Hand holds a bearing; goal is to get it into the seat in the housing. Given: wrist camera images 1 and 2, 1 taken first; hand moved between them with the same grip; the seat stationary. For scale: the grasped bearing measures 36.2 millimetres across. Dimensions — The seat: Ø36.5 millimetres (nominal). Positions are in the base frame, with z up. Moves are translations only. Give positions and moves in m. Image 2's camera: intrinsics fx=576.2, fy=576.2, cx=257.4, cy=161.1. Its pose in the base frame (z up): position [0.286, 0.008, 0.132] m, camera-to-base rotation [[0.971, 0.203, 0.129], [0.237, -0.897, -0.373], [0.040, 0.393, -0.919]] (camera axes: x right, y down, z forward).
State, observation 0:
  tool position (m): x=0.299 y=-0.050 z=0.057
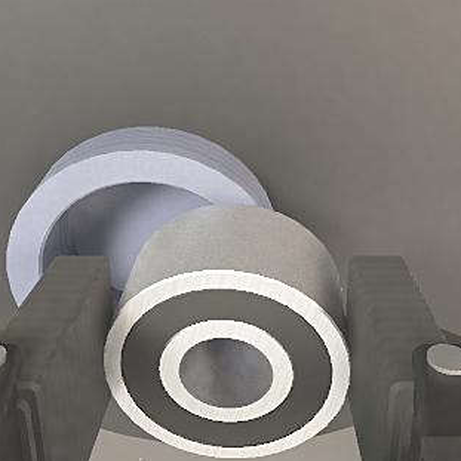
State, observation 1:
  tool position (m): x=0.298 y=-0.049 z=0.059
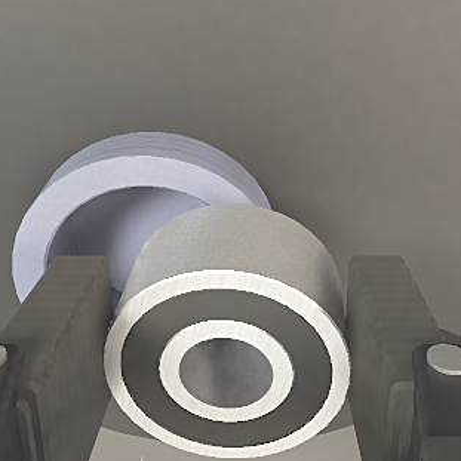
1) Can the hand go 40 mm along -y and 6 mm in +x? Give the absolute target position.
x=0.304 y=-0.089 z=0.059
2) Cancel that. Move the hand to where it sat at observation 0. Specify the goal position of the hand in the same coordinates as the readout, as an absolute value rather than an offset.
x=0.299 y=-0.050 z=0.057
